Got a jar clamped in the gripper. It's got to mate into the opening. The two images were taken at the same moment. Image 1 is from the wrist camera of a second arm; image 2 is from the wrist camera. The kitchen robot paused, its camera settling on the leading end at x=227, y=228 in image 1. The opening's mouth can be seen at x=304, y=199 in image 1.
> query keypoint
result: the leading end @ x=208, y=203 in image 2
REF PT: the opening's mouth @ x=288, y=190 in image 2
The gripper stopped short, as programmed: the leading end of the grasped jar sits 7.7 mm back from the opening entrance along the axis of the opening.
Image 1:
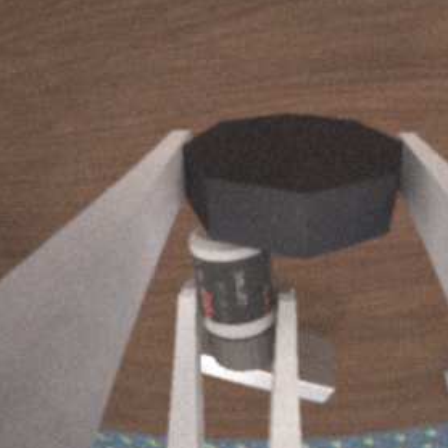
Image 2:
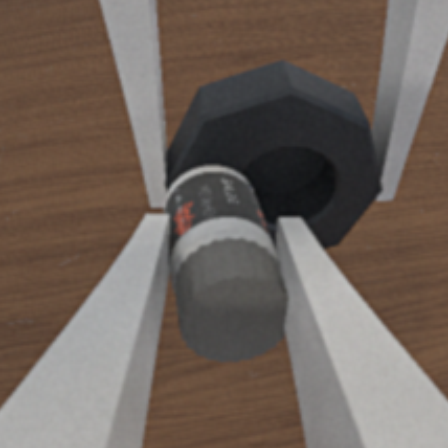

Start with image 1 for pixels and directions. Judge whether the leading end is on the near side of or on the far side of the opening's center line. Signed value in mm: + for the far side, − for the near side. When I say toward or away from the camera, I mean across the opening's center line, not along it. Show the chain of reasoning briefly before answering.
Image 1: leading end at x=227, y=228, opening at x=304, y=199
Image 2: leading end at x=208, y=203, opening at x=288, y=190
Let g be the gap along the axis, d the offset away from image 1's camera, and s the offset to the right in image 1
s ≈ -21.1 mm
In image 1 it looks 8.8 mm out along the axis: 0.89 g - 0.45 d - 0.05 s = 8.8
In image 2 it looks -1.3 mm out along the axis: 0.63 g + 0.74 d + 0.22 s = -1.3
Solving: g = 7.7 mm, d = -2.0 mm
Answer: -2.0
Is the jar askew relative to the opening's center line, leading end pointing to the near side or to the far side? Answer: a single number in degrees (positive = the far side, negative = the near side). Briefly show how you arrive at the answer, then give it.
Leading end at x=227, y=228
30 mm back along its center line: x=240, y=318
If it were straight, that would be at x=232, y=309
The difference has a component of 10.3 px to the near side
At about 2.14 px/mm, that's 10.3 / 2.14 = 4.8 mm
Its tail end leans asin(4.8 / 30) = 9° that way, so its leading end points to the far side
Answer: 9
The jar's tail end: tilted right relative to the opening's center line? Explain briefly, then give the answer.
Leading end at x=227, y=228
30 mm back along its center line: x=240, y=318
If it were straight, that would be at x=232, y=309
The difference has a component of 8.3 px right
At about 3.24 px/mm, that's 8.3 / 3.24 = 2.6 mm
Its tail end leans asin(2.6 / 30) = 5° that way, so its leading end points left
Answer: yes
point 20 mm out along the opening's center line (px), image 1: x=301, y=259
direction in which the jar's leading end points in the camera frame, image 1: [-0.09, -0.98, -0.20]
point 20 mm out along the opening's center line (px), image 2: x=300, y=243
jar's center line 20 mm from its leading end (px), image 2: x=219, y=249
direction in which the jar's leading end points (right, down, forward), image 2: [-0.12, -0.56, 0.82]
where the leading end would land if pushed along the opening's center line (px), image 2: x=207, y=184
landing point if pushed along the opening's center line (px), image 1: x=226, y=203
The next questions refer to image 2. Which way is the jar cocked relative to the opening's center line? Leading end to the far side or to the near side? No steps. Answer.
far side
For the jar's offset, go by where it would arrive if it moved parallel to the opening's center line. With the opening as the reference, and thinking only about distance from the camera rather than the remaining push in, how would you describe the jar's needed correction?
Further from the camera
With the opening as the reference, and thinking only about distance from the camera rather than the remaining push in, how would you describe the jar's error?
Closer to the camera than the target
